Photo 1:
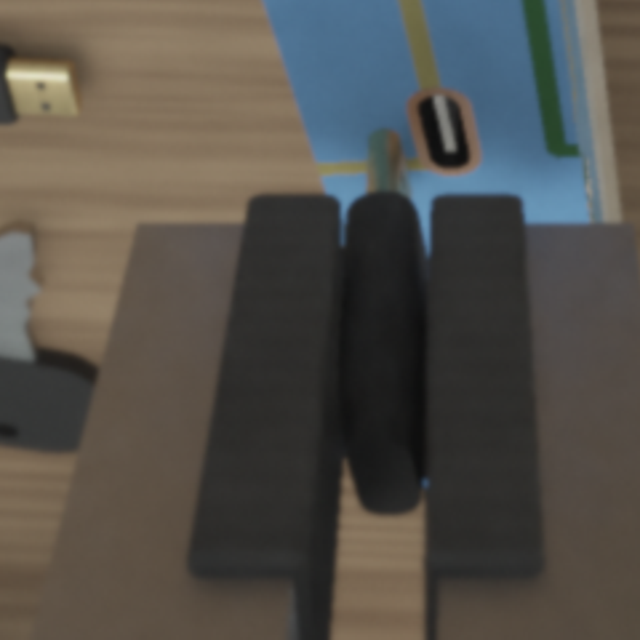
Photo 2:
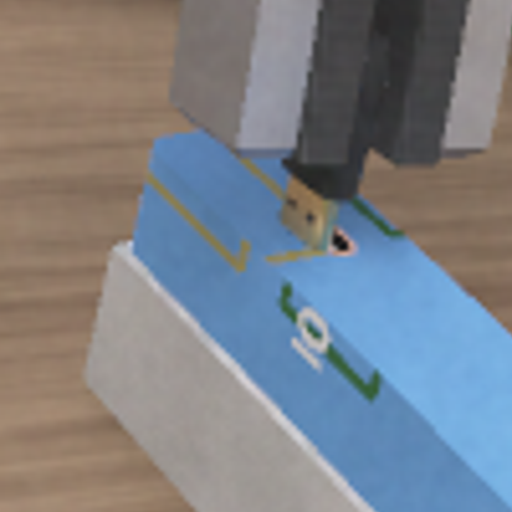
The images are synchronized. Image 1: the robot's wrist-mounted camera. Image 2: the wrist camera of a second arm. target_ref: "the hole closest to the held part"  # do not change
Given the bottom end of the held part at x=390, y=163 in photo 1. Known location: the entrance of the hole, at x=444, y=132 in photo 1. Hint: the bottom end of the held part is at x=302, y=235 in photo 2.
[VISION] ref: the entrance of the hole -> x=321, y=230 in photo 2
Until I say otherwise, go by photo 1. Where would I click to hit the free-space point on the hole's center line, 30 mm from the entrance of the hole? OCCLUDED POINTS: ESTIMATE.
x=421, y=531
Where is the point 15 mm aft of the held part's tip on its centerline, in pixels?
x=387, y=331
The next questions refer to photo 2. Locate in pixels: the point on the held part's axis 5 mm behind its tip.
x=313, y=196
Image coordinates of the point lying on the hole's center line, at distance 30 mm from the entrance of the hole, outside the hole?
x=384, y=2
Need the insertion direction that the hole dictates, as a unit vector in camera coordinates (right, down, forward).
[-0.13, 0.73, 0.67]
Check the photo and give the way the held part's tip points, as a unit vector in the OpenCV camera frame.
[-0.15, 0.79, 0.59]
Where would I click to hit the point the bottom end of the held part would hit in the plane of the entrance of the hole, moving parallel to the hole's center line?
x=300, y=244
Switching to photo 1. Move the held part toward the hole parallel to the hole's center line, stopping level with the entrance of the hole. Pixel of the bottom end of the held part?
x=391, y=150
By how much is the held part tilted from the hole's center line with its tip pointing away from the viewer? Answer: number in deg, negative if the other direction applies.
5
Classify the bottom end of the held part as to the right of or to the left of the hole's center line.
Left
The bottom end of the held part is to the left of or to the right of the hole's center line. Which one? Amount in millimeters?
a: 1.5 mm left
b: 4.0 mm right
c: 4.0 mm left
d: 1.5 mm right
c
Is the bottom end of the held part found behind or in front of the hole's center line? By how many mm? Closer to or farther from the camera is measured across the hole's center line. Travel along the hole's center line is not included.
Behind, 2.7 mm
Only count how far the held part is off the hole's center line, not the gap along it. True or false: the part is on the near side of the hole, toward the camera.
False
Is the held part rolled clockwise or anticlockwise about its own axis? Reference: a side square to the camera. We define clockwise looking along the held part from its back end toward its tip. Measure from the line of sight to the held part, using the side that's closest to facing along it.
Anticlockwise
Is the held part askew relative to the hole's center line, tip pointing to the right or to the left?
Left
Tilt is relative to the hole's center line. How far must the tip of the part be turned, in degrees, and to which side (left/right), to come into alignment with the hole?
3 degrees, right
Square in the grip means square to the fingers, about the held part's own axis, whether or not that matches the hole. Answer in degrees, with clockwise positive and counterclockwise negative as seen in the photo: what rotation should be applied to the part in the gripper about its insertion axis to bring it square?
+7°
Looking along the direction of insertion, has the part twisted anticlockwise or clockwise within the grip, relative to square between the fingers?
anticlockwise
